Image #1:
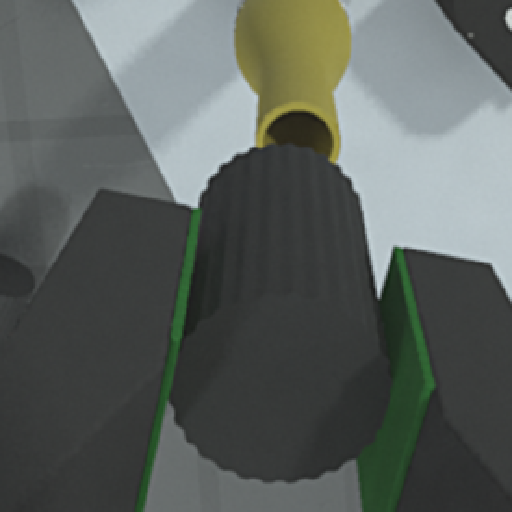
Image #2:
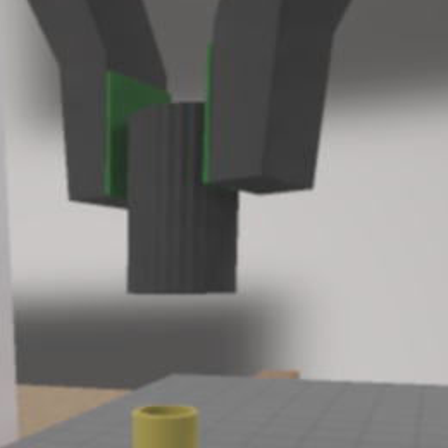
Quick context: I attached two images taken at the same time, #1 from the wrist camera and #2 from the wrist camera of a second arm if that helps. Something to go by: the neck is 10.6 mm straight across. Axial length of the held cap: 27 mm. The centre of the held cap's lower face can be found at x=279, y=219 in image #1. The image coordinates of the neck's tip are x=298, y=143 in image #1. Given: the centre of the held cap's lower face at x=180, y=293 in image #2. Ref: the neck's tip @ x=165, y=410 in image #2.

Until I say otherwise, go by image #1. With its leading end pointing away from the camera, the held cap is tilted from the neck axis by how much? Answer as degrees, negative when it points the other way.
-3
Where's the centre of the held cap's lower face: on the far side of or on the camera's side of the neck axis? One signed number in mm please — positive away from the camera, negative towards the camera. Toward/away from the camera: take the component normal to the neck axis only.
0.9
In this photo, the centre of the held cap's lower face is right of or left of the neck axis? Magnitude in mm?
left, 2.3 mm
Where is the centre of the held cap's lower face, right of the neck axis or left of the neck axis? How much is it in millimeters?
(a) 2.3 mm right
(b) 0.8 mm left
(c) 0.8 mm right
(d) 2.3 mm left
d
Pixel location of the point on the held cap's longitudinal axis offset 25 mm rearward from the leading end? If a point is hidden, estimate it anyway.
x=280, y=376
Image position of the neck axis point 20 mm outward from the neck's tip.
x=302, y=215
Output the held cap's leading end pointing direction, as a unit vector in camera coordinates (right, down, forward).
[0.00, -0.28, 0.96]
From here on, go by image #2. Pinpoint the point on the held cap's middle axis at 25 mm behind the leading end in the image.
x=184, y=128
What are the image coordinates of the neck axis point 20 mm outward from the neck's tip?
x=165, y=287
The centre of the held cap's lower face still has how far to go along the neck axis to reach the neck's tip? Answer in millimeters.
18.9 mm
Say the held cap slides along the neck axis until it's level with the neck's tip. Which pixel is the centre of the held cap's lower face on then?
x=180, y=410
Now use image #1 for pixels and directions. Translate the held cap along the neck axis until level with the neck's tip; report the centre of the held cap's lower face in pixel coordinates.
x=279, y=151
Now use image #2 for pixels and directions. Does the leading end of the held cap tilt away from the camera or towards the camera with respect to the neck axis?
towards
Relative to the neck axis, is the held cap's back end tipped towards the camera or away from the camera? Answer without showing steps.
away
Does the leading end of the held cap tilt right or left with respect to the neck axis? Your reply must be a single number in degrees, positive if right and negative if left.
-1
